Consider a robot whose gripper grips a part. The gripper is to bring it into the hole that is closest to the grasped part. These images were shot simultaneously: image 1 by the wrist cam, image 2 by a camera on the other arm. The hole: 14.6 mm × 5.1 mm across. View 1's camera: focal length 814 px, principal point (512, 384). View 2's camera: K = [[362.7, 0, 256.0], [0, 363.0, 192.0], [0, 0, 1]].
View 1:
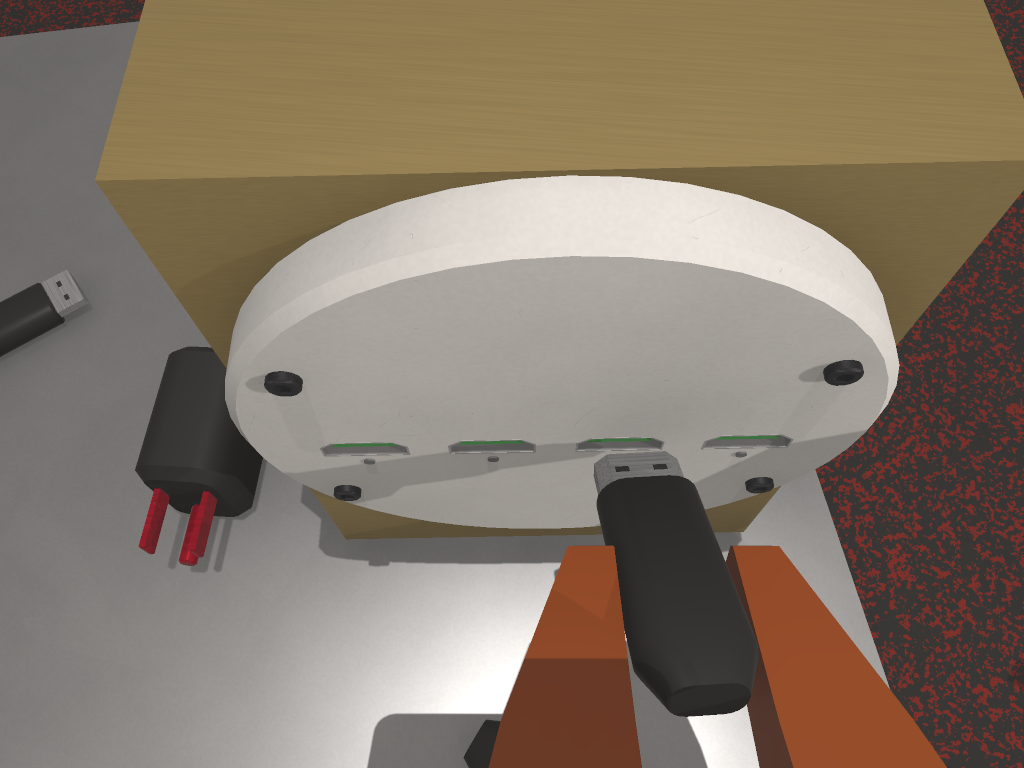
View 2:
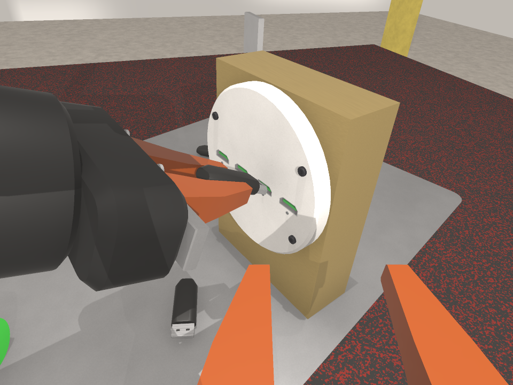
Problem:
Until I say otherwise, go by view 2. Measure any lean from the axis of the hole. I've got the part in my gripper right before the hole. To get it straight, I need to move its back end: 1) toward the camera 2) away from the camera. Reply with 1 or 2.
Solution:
2
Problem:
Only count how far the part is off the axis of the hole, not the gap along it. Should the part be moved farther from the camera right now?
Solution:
Yes
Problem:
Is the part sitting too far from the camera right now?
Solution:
No
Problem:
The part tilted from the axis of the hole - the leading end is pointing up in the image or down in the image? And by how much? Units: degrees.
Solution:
19 degrees down
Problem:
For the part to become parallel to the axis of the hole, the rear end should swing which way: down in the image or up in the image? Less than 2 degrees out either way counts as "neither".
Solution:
Down
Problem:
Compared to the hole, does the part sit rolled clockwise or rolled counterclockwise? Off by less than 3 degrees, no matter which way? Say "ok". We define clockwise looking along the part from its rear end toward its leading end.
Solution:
ok
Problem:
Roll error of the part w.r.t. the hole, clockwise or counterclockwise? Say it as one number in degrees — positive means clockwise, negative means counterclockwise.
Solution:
1
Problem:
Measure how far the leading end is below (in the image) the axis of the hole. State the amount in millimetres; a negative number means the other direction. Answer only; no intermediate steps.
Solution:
-1.7
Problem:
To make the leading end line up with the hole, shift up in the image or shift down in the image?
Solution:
Down
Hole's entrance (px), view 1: (620, 444)
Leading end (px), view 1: (635, 462)
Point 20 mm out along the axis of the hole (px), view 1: (629, 557)
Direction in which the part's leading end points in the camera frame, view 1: [-0.06, -0.54, 0.84]
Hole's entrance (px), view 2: (263, 187)
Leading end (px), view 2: (259, 185)
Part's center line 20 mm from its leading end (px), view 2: (237, 181)
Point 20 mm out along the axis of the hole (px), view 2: (236, 198)
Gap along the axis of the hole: 5.0 mm
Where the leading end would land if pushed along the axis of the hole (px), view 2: (265, 182)
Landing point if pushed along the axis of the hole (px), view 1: (632, 435)
